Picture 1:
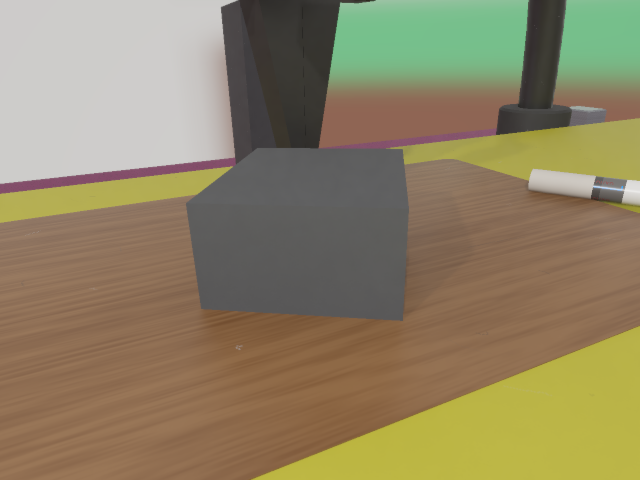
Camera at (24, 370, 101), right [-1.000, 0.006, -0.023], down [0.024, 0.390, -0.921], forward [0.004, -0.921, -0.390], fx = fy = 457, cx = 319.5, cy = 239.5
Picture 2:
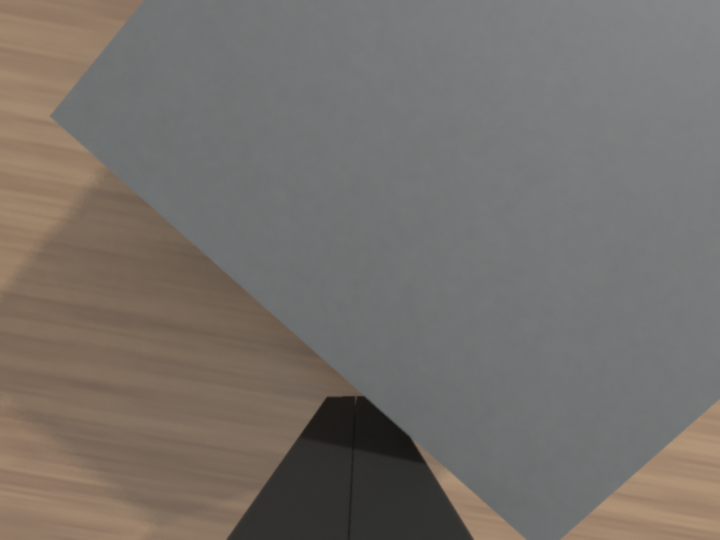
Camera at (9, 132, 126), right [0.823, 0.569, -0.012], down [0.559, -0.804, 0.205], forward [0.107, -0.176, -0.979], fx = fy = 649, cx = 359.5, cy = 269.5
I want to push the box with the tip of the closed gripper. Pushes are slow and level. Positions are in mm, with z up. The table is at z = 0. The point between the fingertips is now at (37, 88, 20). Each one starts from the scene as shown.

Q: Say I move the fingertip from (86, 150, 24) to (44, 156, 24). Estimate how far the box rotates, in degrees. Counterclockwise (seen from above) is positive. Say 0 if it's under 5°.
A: 0

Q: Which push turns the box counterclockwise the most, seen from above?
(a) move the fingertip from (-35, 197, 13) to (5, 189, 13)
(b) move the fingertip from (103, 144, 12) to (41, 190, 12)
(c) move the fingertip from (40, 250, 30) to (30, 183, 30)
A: (b)

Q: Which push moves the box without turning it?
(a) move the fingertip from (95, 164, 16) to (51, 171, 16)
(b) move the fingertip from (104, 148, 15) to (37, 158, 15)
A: (b)

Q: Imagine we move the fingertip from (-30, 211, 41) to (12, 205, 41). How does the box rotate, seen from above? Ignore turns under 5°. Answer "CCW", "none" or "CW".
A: CW

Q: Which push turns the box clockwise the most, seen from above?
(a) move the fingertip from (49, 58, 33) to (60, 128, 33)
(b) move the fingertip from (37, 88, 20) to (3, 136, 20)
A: (b)

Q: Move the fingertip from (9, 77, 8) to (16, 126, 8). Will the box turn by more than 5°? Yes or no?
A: No

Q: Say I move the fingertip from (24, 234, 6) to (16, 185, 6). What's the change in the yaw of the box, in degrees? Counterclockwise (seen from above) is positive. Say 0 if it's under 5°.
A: 14

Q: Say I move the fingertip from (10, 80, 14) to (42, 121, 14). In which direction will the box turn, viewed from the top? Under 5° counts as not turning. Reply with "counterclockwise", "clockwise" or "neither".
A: counterclockwise

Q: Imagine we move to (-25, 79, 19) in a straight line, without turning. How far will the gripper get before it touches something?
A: All the way

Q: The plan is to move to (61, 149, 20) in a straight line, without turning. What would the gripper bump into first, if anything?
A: The box
